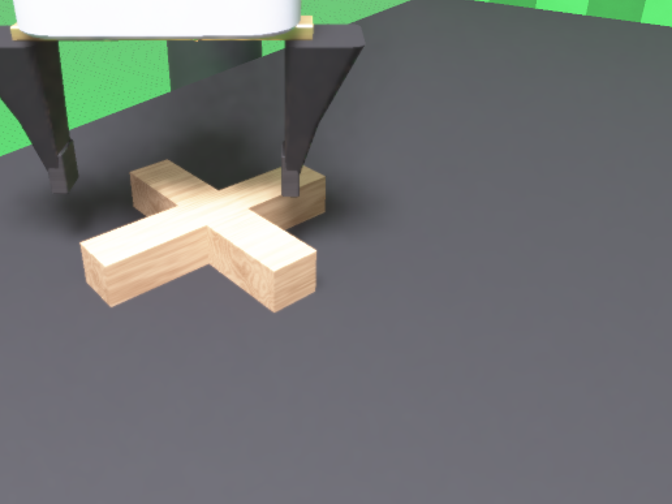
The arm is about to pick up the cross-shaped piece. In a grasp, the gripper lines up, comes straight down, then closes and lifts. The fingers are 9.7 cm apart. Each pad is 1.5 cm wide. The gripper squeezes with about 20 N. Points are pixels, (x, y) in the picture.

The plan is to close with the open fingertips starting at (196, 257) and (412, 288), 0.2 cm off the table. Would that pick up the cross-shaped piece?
No.
